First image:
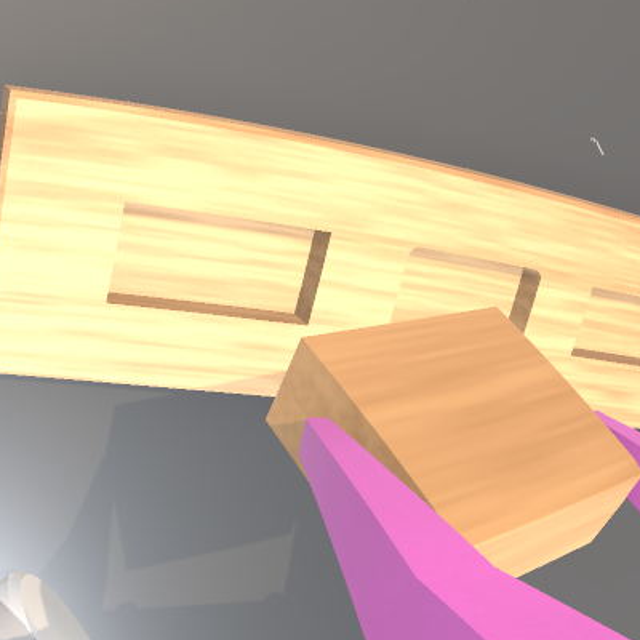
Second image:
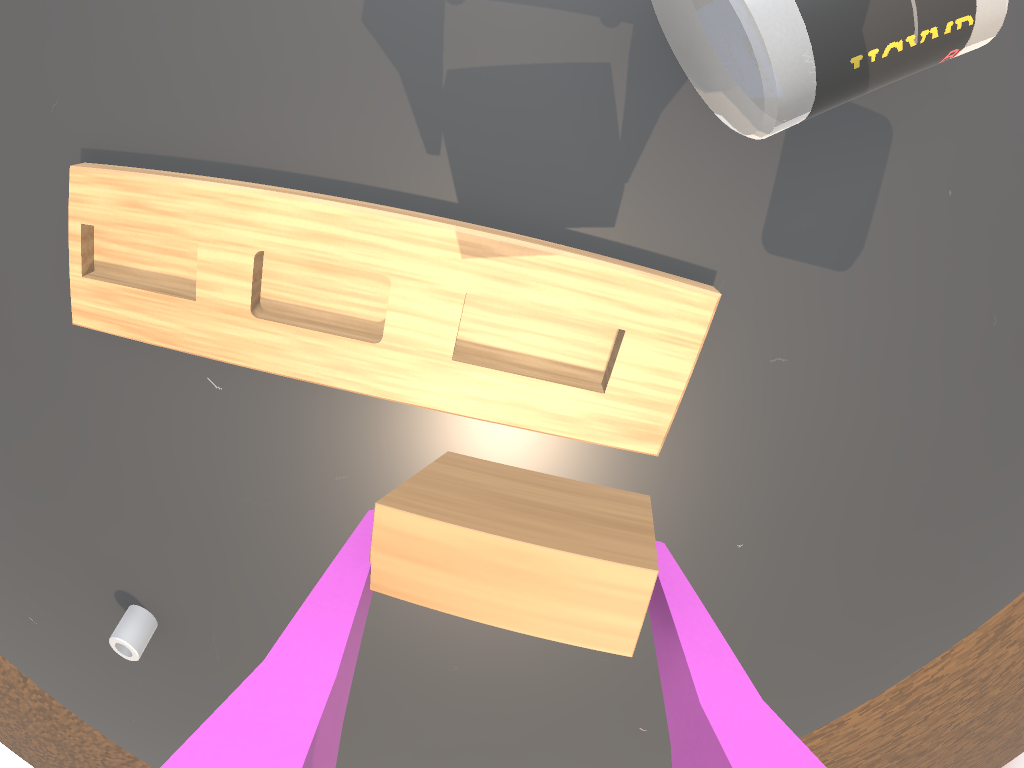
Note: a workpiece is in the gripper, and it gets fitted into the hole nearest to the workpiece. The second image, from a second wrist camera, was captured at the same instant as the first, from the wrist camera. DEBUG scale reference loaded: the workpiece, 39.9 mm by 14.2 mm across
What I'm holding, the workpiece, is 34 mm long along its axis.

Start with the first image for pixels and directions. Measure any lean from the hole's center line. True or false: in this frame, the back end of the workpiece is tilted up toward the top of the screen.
False
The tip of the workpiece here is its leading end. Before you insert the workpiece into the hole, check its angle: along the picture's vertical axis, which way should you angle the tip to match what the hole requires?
Down
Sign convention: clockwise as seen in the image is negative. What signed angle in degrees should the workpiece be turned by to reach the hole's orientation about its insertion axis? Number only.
-5.2
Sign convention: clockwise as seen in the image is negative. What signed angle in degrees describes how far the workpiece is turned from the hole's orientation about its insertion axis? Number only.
5.2
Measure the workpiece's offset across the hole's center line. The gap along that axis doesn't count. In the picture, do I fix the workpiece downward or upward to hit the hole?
Fix it downward in the picture.
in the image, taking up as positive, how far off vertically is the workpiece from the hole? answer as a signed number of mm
+8 mm
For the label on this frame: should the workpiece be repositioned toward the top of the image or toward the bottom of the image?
Bottom
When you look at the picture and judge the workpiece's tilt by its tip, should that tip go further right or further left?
The tip should go further right.
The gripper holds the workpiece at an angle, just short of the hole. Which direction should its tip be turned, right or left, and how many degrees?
Right, 13.6 degrees
